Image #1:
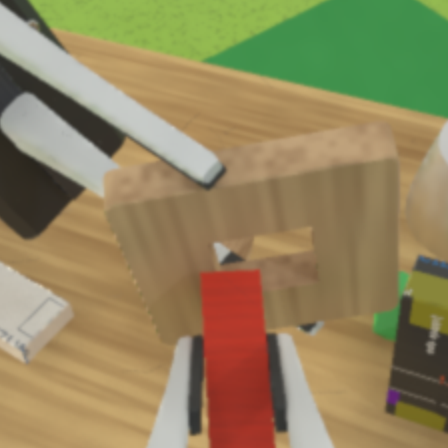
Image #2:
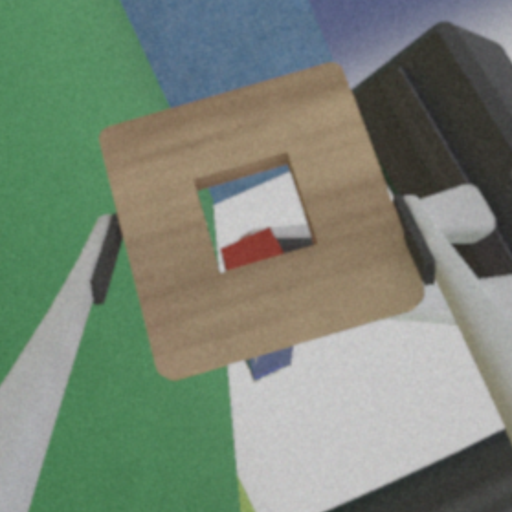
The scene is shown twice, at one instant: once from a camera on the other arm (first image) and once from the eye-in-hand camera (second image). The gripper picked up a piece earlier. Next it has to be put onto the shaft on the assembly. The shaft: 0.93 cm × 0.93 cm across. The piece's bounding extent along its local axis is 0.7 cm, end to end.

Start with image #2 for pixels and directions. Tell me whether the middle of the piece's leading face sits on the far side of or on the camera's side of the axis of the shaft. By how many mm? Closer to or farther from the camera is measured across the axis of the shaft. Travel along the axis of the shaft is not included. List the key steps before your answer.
Image #2: leading end at [255, 221], shaft at [256, 261]
Image #1: leading end at [265, 264], shaft at [230, 286]
Let g be the gap along the axis, d the offset away from image #2's camera, and s the offset to the right in image #2
s ≈ 0.4 mm
In image #2 it looks 6.6 mm out along the axis: 0.25 g + 0.97 d - 0.01 s = 6.6
In image #1 it looks 3.1 mm out along the axis: 0.86 g + 0.16 d + 0.49 s = 3.1
Solving: g = 2.2 mm, d = 6.2 mm
=> 6.2 mm to the far side
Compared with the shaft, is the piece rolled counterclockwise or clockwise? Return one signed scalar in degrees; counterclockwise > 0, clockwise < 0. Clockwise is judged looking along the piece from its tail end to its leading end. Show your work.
Across its leading end, its midline runs from [133, 257] to [377, 185]
Matched to the shaft, that would run from [139, 274] to [370, 169]
So it's rolled about 8° clockwise
=> -8
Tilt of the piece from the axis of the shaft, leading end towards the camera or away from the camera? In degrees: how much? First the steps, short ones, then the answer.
Leading end at [255, 221]
10 mm back along its center line: [253, 205]
If it were straight, that would be at [254, 202]
The difference has a component of 2.9 px towards the camera
At about 6.14 px/mm, that's 2.9 / 6.14 = 0.5 mm
Its tail end leans asin(0.5 / 10) = 3° that way, so its leading end points away from the camera
=> 3° away
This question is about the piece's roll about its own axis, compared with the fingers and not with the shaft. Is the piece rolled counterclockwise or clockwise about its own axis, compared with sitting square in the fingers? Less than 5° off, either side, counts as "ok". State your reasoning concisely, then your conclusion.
Across its leading end, its midline runs from [133, 257] to [377, 185]
Square in the fingers, that would run from [129, 229] to [384, 213]
So it's rolled about 13° counterclockwise
=> counterclockwise
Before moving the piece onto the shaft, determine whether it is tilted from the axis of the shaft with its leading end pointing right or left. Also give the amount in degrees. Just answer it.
1° right
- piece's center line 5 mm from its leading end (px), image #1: [261, 238]
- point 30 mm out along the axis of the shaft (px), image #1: [220, 139]
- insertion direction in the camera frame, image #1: [0.04, 0.86, -0.51]
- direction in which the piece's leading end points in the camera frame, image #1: [0.08, 0.84, -0.54]
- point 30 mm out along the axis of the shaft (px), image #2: [251, 204]
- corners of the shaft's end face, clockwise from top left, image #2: [219, 248], [270, 226], [294, 275], [242, 298]
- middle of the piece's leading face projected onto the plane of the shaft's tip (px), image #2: [256, 225]
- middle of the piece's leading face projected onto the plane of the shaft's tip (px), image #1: [266, 276]
